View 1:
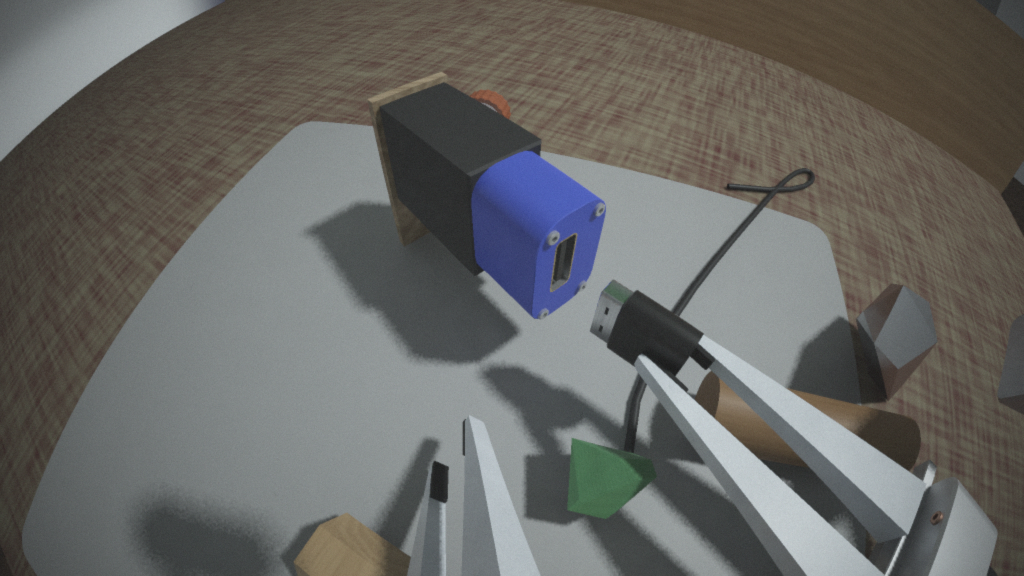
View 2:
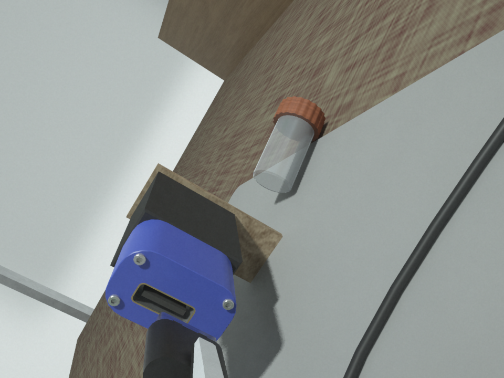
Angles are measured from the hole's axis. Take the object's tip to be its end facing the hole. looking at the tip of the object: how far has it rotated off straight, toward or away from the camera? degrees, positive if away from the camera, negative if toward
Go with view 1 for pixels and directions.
-5°
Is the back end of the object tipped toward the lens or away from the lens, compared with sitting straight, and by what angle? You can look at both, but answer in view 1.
Away from the lens, 5°
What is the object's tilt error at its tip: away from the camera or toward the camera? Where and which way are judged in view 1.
The tip is off by 5° toward the camera.
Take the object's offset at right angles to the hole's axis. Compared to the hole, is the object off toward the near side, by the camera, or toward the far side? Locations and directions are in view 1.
Toward the far side, 8.5 mm.
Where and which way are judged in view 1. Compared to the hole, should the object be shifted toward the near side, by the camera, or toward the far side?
Toward the near side, 8.5 mm.
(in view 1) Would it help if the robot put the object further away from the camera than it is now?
No
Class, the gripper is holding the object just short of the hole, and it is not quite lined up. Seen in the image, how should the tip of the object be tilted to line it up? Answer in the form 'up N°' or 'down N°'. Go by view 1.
up 8°
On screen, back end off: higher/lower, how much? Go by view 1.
Higher, 8°
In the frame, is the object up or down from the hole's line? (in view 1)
It's down from the line in the frame.
